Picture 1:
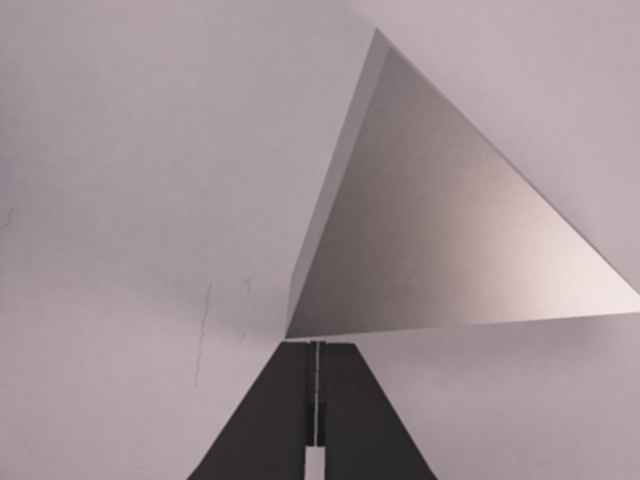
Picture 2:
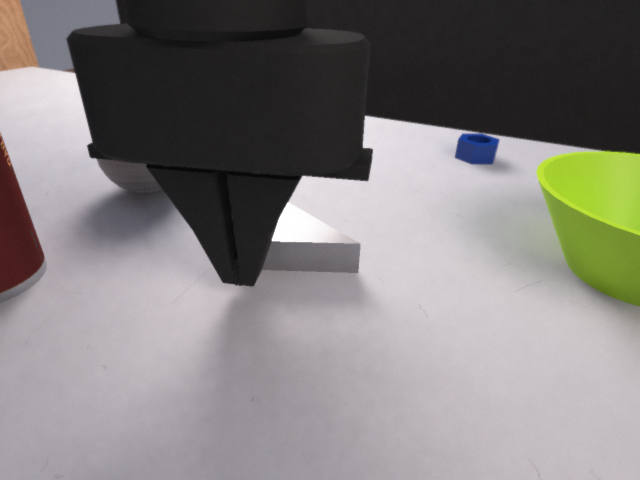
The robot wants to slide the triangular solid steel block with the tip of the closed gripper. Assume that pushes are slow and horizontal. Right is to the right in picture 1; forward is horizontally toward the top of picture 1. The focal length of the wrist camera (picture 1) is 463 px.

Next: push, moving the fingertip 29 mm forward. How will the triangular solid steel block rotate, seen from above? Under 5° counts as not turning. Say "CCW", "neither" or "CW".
CW

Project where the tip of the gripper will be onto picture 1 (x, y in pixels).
(318, 247)

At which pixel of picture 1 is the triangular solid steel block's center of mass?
(432, 223)

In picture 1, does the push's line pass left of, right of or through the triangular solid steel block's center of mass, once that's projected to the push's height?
Left of it

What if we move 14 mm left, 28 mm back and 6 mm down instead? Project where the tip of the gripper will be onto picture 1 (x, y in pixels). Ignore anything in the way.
(264, 424)
